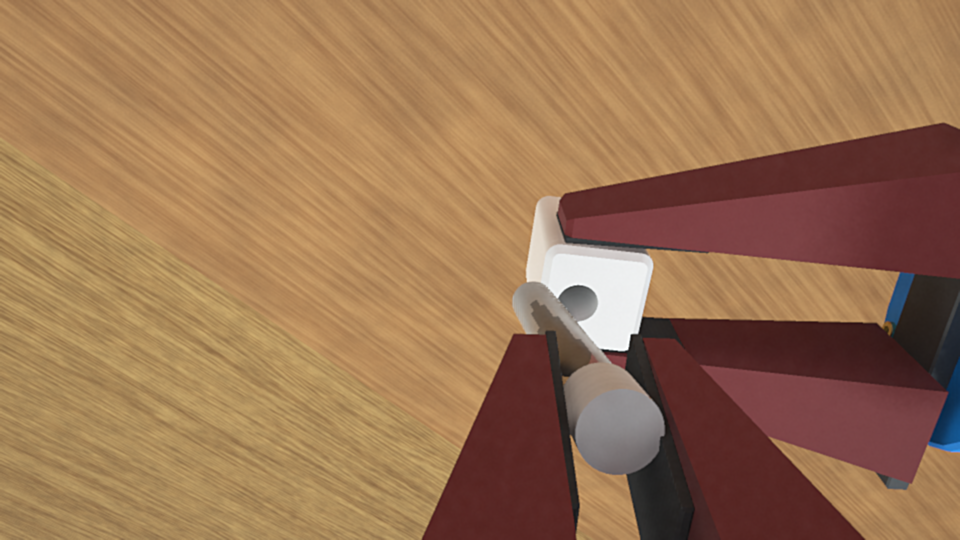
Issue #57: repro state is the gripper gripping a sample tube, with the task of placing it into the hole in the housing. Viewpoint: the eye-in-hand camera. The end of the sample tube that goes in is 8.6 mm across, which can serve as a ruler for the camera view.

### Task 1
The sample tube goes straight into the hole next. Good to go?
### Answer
No. Tilt the sample tube's rear end 7.3° to the left and 13.4° away from the viewer, pivoting on its tip. Move the sample tube 9.3 mm to the right and 9.0 mm away from the viewer. Then guide it straight in.
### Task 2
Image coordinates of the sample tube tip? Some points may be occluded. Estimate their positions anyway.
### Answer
(532, 300)
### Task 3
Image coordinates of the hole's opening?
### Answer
(577, 303)
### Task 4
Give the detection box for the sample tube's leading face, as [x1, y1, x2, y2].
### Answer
[513, 282, 551, 319]
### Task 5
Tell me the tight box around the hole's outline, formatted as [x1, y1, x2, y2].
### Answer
[556, 284, 598, 321]
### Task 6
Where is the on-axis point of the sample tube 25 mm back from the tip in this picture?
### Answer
(552, 330)
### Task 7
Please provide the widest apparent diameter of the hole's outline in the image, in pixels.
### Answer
42
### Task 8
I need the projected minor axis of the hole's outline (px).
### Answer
37
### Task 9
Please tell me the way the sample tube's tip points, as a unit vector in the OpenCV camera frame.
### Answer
[-0.07, -0.17, 0.98]
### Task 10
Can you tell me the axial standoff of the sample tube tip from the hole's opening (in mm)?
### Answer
12.5
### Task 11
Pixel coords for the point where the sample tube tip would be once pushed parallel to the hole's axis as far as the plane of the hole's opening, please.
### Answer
(529, 275)
